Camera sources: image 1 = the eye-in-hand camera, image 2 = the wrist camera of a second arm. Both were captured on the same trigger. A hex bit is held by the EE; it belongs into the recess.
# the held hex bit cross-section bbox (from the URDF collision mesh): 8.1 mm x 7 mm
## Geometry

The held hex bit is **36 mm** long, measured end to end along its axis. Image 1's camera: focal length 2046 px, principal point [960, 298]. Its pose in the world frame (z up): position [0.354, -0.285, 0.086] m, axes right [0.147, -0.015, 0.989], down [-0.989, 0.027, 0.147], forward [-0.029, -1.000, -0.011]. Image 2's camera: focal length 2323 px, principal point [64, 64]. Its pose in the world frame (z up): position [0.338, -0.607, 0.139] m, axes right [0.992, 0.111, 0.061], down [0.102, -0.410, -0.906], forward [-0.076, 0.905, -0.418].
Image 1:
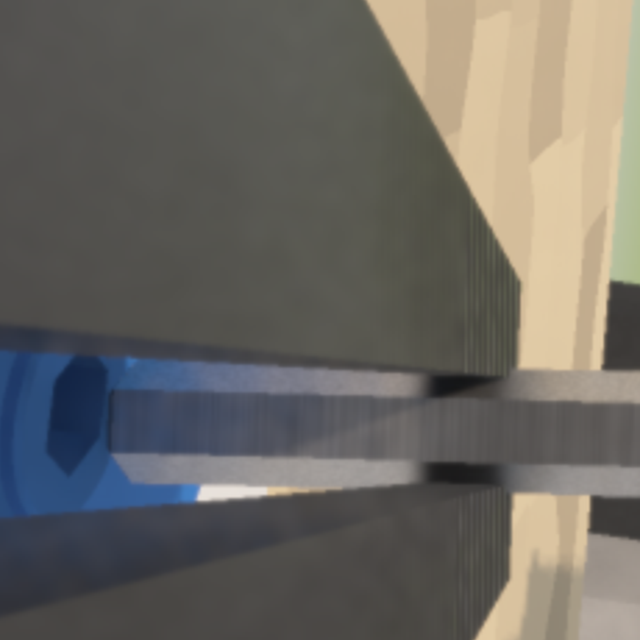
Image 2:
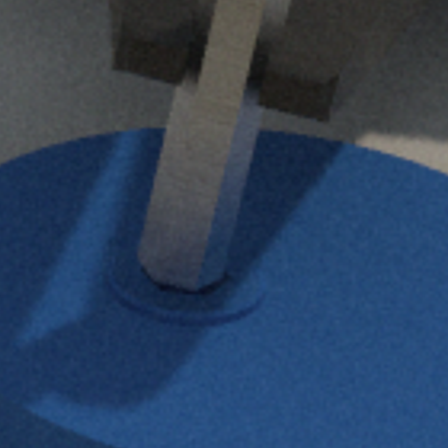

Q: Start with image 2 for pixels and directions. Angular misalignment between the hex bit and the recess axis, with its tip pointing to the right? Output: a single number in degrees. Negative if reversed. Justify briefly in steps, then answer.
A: Tip at [178, 271]
20 mm back along its center line: [223, 81]
If it were straight, that would be at [196, 77]
The difference has a component of 27.2 px to the right
At about 11.18 px/mm, that's 27.2 / 11.18 = 2.4 mm
Its tail end leans asin(2.4 / 20) = 7° that way, so its tip points to the left
Answer: -7

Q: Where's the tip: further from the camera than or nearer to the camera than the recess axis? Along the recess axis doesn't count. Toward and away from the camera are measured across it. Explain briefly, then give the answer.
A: Image 2: tip at [178, 271], recess at [186, 273]
Image 1: tip at [127, 420], recess at [77, 409]
Let g be the gap along the axis, d the offset away from image 2's camera, and s the offset to the right in image 2
s ≈ -0.7 mm
In image 2 it looks 0.1 mm out along the axis: 0.87 g + 0.49 d = 0.1
In image 1 it looks 3.1 mm out along the axis: 0.92 g - 0.39 d - 0.06 s = 3.1
Solving: g = 1.9 mm, d = -3.3 mm
Answer: Nearer

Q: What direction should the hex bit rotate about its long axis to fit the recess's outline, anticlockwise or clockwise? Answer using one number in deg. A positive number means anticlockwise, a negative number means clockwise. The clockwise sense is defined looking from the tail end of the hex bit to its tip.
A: +6

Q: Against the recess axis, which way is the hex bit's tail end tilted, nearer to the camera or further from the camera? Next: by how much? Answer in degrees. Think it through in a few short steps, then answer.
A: Tip at [178, 271]
20 mm back along its center line: [223, 81]
If it were straight, that would be at [196, 77]
The difference has a component of 0.0 px further from the camera
At about 4.68 px/mm, that's 0.0 / 4.68 = 0.0 mm
Its tail end leans asin(0.0 / 20) = 0° that way
Answer: 0°

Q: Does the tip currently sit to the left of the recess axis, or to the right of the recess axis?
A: Left
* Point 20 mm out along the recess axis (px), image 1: [388, 456]
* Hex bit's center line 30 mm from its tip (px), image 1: [587, 432]
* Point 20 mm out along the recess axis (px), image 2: [204, 83]
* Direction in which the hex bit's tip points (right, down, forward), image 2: [-0.18, 0.89, 0.42]
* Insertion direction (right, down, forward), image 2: [-0.06, 0.91, 0.42]
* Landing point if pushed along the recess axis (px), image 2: [176, 289]
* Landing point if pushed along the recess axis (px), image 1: [98, 416]
